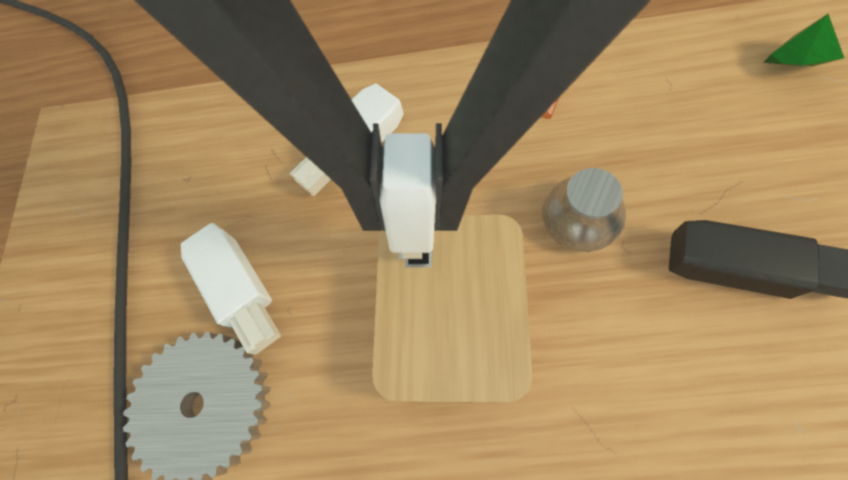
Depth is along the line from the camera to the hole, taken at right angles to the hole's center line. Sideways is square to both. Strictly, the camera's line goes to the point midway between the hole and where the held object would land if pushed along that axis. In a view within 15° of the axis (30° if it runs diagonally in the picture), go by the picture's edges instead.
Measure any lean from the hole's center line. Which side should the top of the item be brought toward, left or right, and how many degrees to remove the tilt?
Left, 6.7°
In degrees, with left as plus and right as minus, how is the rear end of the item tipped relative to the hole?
-6.7°
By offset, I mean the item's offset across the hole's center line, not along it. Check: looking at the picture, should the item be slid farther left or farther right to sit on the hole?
Farther right
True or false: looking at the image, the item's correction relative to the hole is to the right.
True
